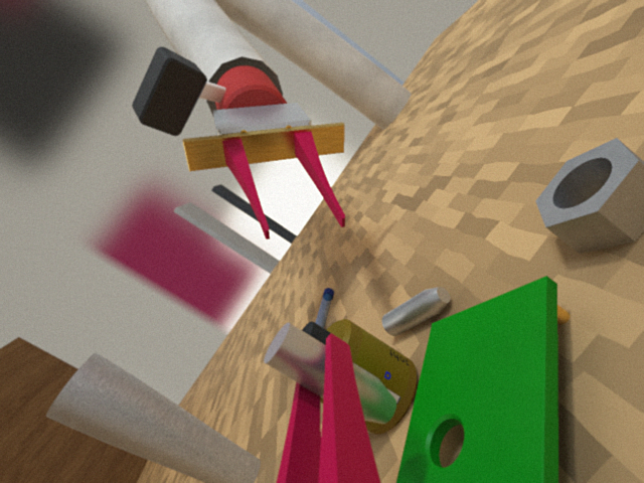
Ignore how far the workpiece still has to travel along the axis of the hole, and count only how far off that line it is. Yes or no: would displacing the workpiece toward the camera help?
Yes
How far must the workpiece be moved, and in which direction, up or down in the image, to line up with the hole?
1 mm up
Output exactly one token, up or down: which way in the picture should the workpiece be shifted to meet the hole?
up
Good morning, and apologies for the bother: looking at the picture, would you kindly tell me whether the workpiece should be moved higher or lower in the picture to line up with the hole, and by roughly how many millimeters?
Higher, by 1 mm
